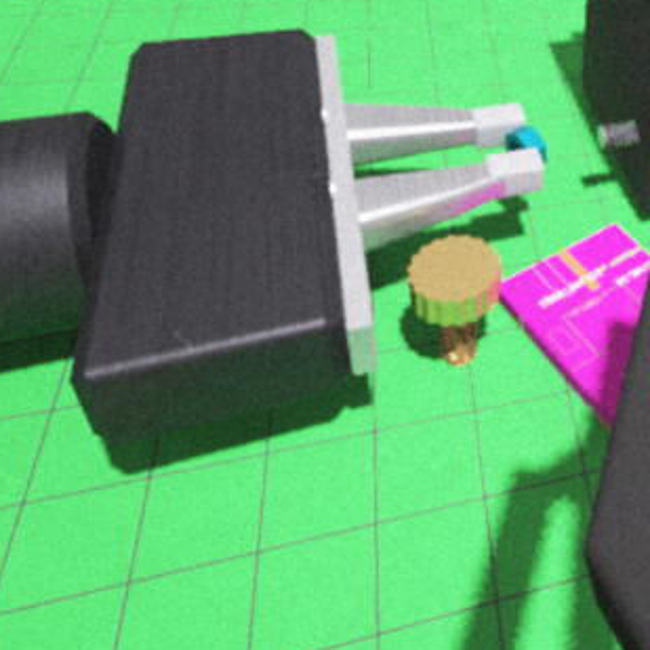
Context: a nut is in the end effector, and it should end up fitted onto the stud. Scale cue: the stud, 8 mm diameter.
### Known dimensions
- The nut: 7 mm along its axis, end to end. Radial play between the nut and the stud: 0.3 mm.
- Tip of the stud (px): [600, 136]
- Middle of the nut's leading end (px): [534, 144]
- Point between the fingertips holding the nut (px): [531, 145]
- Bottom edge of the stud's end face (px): [602, 148]
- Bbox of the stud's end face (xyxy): [596, 125, 603, 148]
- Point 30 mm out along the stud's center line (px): [510, 151]
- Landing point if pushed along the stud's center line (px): [602, 133]

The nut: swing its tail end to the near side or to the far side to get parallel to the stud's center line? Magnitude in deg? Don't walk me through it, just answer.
Far side, 19 deg

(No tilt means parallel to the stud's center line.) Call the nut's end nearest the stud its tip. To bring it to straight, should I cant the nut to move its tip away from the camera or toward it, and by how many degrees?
Tip toward the camera, 19°

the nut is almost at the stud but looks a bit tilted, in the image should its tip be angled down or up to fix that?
its tip should be angled down.

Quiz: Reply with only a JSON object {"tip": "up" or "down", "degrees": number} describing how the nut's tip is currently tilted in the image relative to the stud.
{"tip": "up", "degrees": 17}

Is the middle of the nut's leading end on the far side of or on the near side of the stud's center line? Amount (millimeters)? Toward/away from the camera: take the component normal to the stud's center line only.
Hard to tell from this view: probably between 8.0 mm to the near side and 4.0 mm to the far side. A closer look or another angle would help.
